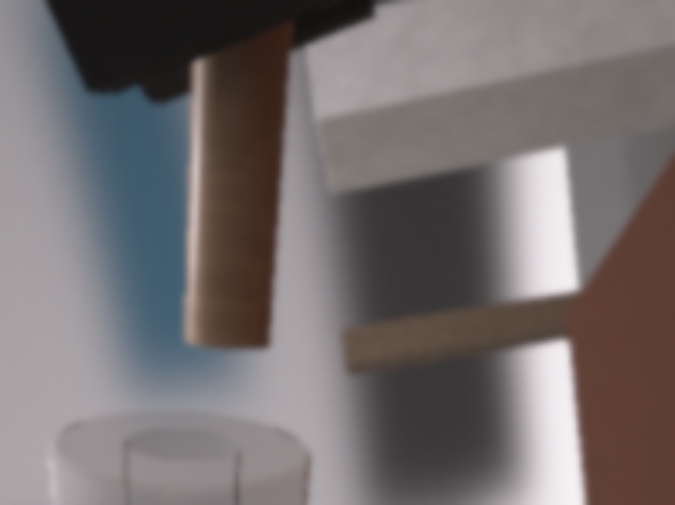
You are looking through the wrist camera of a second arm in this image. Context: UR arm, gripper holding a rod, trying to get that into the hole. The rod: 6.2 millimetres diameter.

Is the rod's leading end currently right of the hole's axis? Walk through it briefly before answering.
Tip at (228, 343), hole at (182, 443)
Gap along the axis ≈ 6.8 mm
Pushed straight in, it lands at (224, 434)
Its miss has a component of 41.3 px right
Scale that way ≈ 13.34 px/mm
Offset = 41.3 / 13.34 = 3.1 mm
Final answer: Yes

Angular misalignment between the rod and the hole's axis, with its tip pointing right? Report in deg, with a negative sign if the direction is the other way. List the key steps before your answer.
Tip at (228, 343)
10 mm back along its center line: (235, 189)
If it were straight, that would be at (234, 189)
The difference has a component of 1.5 px right
At about 14.86 px/mm, that's 1.5 / 14.86 = 0.1 mm
Its rear end leans asin(0.1 / 10) = 1° that way, so its tip points left
Final answer: -1
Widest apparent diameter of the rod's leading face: 85 px
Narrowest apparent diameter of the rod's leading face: 12 px
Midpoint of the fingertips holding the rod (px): (245, 50)
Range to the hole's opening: 6.2 cm
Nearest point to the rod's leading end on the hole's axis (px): (184, 347)
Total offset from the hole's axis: 4.1 mm
